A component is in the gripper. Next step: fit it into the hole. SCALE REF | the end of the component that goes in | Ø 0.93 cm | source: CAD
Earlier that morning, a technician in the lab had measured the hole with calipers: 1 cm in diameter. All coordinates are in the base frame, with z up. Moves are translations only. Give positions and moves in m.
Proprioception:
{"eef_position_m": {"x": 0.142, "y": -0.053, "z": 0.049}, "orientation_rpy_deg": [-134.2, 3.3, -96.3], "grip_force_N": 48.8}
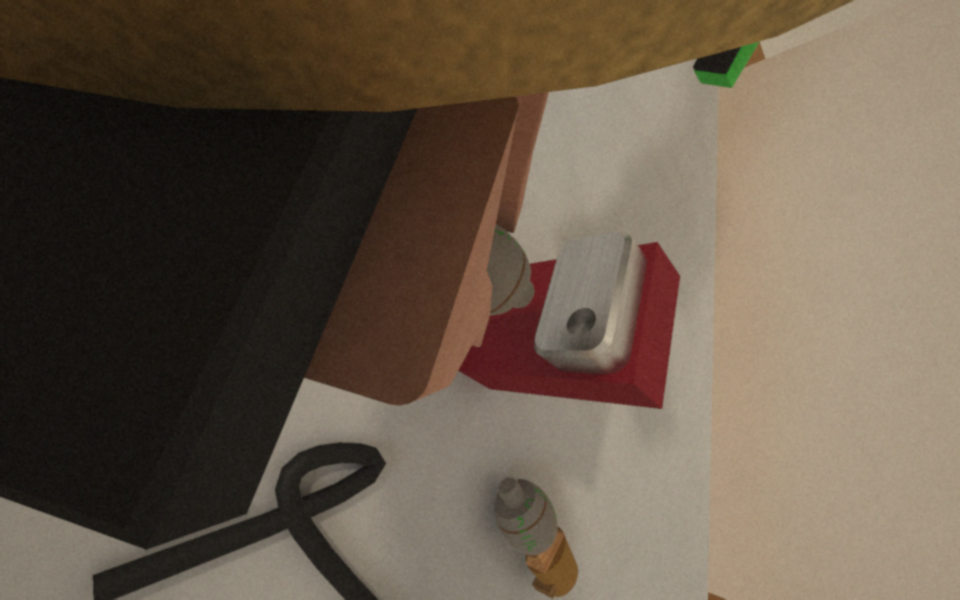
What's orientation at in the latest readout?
[-134.2, 3.3, -96.3]
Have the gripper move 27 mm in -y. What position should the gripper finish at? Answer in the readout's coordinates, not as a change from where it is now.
{"x": 0.142, "y": -0.080, "z": 0.049}
